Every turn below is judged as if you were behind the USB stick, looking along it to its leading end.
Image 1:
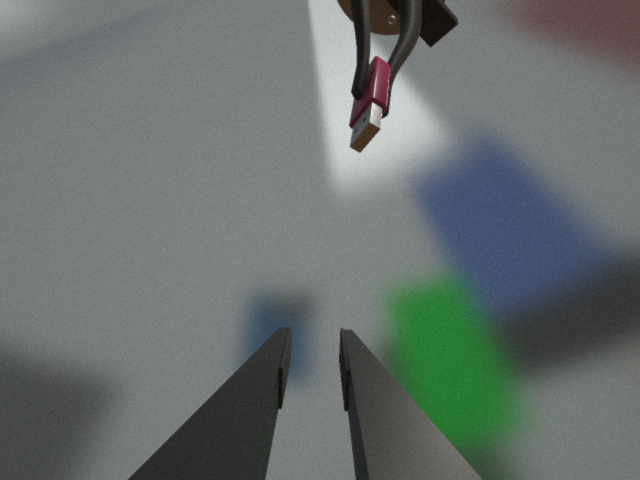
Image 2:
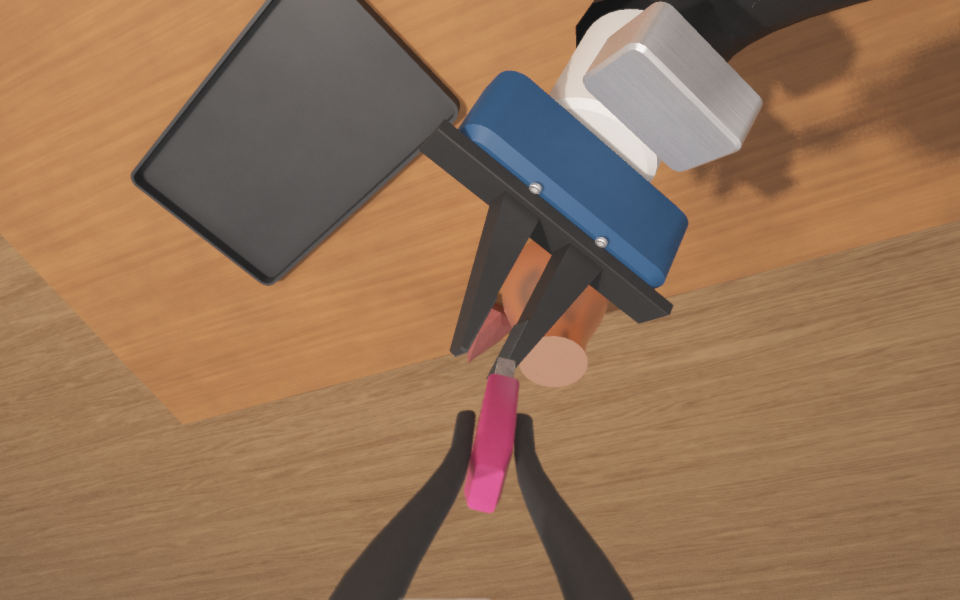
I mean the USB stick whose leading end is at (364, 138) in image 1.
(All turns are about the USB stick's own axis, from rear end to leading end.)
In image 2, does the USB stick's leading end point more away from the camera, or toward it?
Away

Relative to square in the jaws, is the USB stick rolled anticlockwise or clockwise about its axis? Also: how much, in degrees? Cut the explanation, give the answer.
10° clockwise

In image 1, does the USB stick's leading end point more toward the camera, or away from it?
Toward

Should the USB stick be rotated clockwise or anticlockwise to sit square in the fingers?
Anticlockwise
